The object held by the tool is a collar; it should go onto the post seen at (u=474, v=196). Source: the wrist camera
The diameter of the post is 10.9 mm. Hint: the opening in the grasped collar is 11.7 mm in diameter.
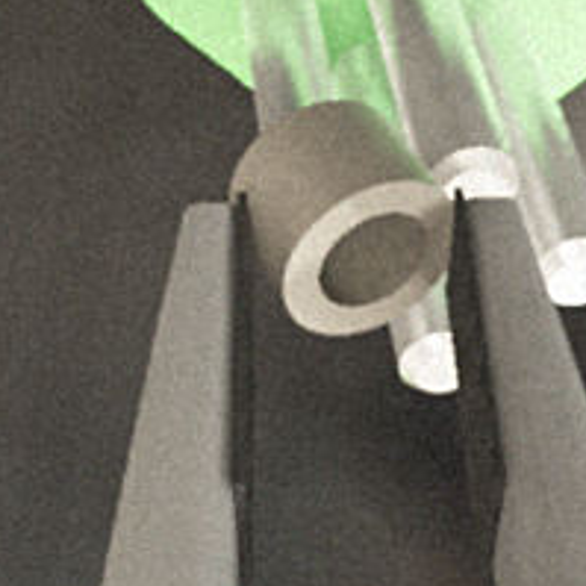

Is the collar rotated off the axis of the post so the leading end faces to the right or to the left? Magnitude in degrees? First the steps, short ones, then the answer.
Leading end at (313, 175)
10 mm back along its center line: (356, 236)
If it were straight, that would be at (327, 243)
The difference has a component of 29.6 px to the right
At about 10.23 px/mm, that's 29.6 / 10.23 = 2.9 mm
Its tail end leans asin(2.9 / 10) = 17° that way, so its leading end points to the left
So: left, 17°
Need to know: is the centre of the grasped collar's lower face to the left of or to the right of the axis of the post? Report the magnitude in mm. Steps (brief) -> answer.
Leading end at (313, 175), post at (474, 196)
Gap along the axis ≈ 3.6 mm
Pushed straight on, it lands at (309, 153)
Its miss has a component of 148.4 px to the left
Scale that way ≈ 9.36 px/mm
Offset = 148.4 / 9.36 = 15.9 mm
So: left, 15.9 mm
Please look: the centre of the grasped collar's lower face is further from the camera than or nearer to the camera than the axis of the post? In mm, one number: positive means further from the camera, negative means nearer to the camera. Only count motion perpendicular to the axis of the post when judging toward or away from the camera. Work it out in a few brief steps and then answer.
Leading end at (313, 175), post at (474, 196)
Gap along the axis ≈ 3.6 mm
Pushed straight on, it lands at (309, 153)
Its miss has a component of 83.8 px nearer to the camera
Scale that way ≈ 6.9 px/mm
Offset = 83.8 / 6.9 = 12.1 mm
So: -12.1
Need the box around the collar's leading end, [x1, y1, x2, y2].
[229, 98, 395, 247]
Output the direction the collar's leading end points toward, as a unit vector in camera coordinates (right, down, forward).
[-0.41, -0.66, 0.63]
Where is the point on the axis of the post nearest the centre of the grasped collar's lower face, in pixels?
(480, 218)
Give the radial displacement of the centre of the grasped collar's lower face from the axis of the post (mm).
20.0 mm
